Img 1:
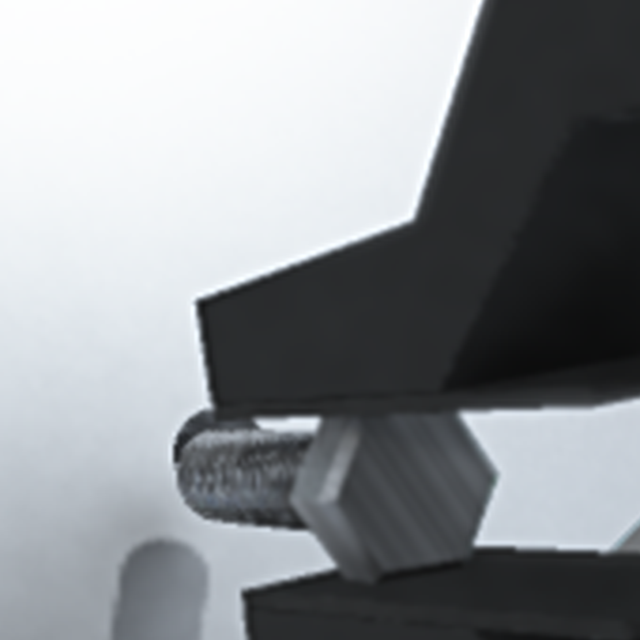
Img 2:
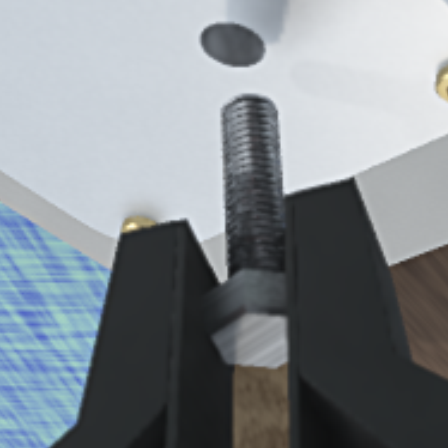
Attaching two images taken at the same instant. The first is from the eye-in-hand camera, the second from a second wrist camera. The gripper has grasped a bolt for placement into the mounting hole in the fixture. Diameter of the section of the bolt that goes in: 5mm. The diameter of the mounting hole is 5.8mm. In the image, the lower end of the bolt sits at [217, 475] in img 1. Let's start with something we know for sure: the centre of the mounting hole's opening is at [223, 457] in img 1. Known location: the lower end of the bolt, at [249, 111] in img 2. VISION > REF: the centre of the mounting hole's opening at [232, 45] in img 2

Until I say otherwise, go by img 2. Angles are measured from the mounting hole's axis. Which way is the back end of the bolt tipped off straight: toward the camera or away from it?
The back end is tipped toward the camera.
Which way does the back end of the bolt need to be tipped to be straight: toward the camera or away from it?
The back end needs to be tipped away from the camera.
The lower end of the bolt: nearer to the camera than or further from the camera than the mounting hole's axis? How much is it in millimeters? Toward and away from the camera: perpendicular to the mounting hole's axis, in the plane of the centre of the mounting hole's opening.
further, 1.5 mm
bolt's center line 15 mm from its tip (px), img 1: [333, 482]
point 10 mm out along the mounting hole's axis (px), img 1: [283, 414]
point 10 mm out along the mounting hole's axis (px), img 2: [208, 135]
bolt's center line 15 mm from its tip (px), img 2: [257, 250]
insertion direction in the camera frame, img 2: [0.15, -0.82, 0.55]
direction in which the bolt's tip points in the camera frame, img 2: [-0.09, -0.79, 0.61]
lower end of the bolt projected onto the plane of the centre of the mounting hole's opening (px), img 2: [261, 63]
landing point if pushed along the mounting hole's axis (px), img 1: [187, 496]
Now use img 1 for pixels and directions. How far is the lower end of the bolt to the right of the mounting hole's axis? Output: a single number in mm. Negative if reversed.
-2.0
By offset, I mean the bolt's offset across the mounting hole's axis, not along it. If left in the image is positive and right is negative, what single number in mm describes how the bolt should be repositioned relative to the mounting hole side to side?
-2.0 mm
